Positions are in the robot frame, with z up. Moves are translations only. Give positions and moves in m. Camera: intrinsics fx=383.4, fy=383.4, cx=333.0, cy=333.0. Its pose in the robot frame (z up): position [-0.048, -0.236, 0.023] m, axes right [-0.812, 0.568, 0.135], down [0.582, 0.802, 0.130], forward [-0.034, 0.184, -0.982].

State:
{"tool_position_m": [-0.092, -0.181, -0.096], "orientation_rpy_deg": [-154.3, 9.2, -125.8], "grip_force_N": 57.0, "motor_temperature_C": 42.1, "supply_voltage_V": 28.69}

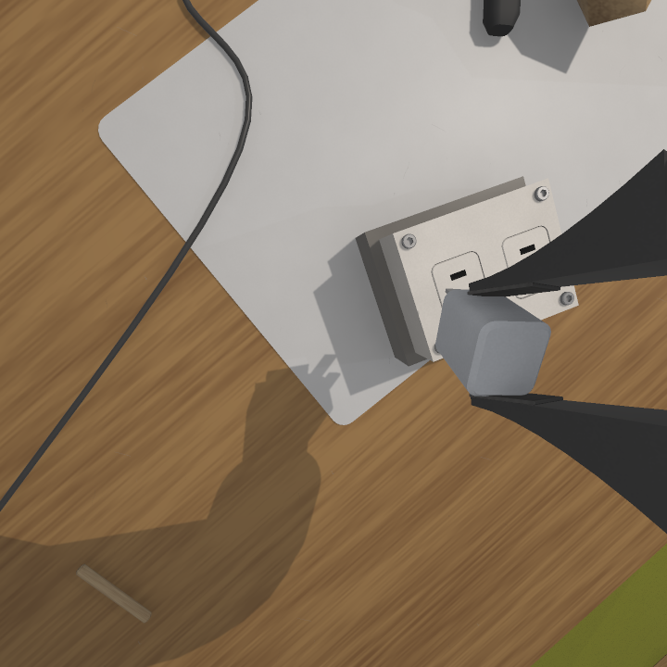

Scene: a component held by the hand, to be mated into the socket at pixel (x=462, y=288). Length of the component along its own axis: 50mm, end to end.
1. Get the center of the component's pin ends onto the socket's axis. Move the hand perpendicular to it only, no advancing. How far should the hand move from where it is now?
[-0.014, 0.002, 0.000]
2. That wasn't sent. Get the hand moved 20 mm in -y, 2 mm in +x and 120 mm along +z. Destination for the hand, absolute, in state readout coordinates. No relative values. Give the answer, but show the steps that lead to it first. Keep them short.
Now at [-0.092, -0.181, -0.096]
Move by [0.002, -0.020, 0.120]
x: -0.092 + 0.002 = -0.090
y: -0.181 - 0.020 = -0.201
z: -0.096 + 0.120 = 0.024
Final answer: [-0.090, -0.201, 0.024]
